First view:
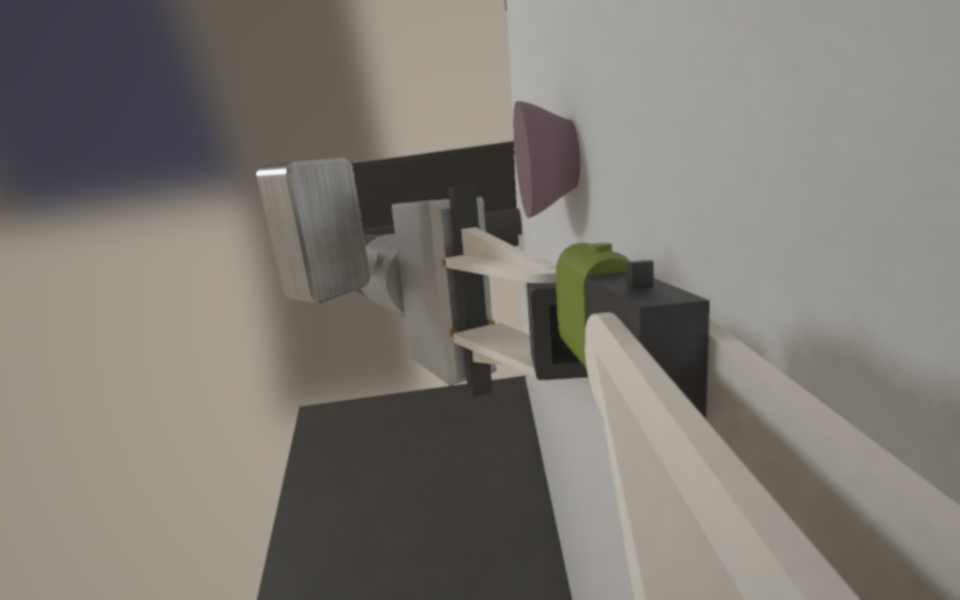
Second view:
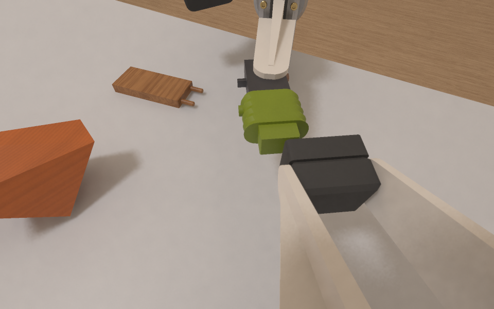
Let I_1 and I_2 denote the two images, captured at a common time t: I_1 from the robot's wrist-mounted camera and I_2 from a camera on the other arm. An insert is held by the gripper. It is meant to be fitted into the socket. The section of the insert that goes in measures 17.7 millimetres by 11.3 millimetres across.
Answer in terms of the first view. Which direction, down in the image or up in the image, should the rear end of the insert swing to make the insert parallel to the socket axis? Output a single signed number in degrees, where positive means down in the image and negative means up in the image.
0

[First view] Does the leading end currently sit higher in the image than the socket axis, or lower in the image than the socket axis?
higher

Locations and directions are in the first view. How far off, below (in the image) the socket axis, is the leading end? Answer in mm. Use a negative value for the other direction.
-15.7
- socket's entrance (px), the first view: (571, 333)
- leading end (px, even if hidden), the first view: (574, 290)
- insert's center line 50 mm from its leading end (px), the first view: (639, 339)
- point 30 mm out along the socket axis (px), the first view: (589, 367)
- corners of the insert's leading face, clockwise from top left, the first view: (555, 265), (590, 262), (591, 315), (558, 318)
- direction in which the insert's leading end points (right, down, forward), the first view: [-0.07, -0.23, 0.97]
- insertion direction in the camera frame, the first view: [0.03, -0.23, 0.97]
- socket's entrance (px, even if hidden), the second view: (316, 153)
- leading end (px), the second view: (279, 146)
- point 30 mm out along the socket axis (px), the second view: (302, 105)
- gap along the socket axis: 5.8 mm
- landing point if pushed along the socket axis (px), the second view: (281, 156)
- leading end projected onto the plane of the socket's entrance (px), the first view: (570, 286)

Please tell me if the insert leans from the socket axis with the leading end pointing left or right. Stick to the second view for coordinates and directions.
right

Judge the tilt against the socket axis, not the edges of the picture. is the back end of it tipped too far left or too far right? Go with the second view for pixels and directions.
left
